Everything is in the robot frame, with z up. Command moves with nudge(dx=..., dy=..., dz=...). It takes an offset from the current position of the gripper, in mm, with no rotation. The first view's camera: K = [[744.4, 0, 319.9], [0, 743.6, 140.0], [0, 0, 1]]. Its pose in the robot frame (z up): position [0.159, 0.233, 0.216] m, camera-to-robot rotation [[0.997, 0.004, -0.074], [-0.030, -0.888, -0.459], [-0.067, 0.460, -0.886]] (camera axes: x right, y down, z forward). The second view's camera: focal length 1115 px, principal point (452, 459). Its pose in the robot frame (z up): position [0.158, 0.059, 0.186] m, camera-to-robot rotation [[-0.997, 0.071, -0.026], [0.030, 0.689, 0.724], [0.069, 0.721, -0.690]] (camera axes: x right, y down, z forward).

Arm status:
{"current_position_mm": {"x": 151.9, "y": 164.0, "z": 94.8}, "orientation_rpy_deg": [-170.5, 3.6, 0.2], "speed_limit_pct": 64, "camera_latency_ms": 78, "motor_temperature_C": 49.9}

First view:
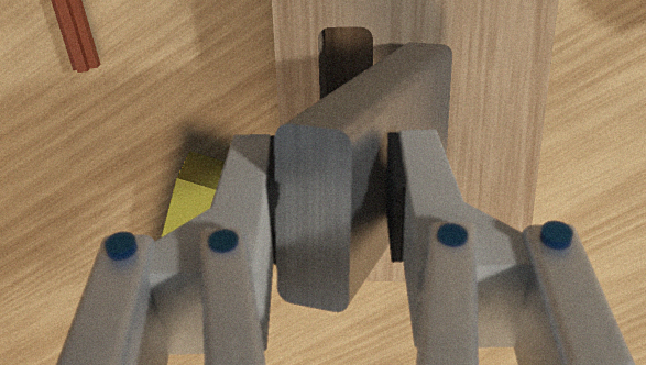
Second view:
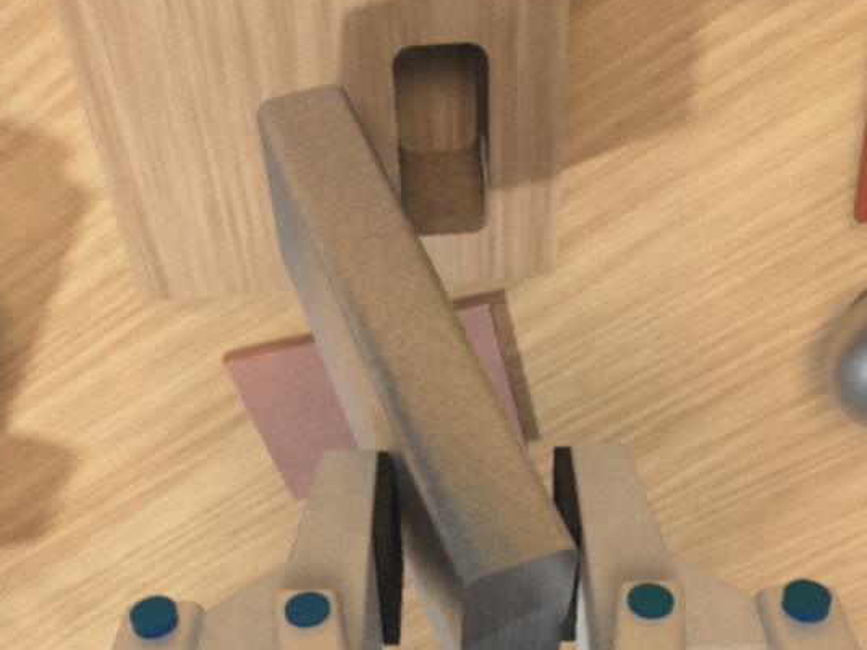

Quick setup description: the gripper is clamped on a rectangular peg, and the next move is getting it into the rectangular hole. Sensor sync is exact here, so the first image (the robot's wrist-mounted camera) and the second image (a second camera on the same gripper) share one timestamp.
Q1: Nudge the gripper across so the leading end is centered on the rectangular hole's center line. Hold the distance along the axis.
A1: nudge(dx=-20.7, dy=1.2, dz=0.0)
